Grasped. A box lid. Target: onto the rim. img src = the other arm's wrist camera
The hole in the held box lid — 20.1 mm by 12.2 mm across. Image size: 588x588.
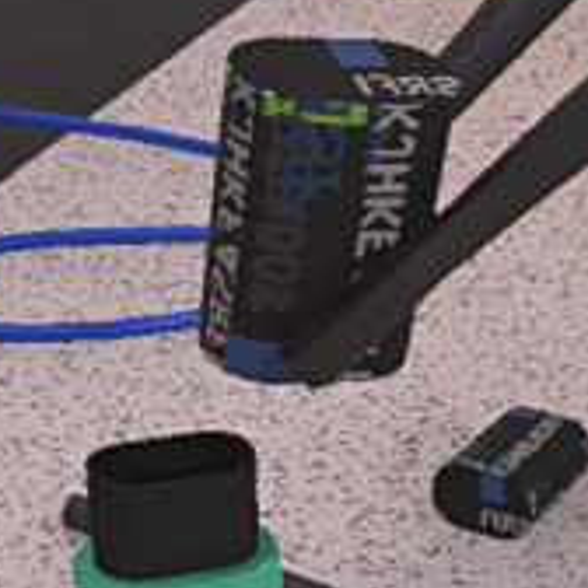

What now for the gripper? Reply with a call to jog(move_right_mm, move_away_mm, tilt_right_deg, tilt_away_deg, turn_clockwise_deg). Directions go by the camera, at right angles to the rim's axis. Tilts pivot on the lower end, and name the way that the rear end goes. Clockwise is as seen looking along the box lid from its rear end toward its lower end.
jog(-15.1, 0.2, -8, 7, 0)
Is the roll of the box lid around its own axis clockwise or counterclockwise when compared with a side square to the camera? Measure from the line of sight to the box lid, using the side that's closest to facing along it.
Counterclockwise
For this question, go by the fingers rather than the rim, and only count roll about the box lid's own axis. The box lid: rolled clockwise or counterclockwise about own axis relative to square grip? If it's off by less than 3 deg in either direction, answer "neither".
neither
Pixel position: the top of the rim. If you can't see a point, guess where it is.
[170, 458]
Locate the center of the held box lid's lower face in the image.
[303, 346]
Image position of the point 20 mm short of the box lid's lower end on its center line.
[328, 176]
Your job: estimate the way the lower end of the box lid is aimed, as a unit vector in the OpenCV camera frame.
[-0.14, 0.75, 0.65]
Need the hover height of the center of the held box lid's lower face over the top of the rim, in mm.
13
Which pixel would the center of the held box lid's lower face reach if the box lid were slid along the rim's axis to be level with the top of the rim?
[304, 454]
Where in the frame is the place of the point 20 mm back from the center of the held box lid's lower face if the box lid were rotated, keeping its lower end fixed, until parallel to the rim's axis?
[300, 166]
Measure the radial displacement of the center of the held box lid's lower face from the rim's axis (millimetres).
15
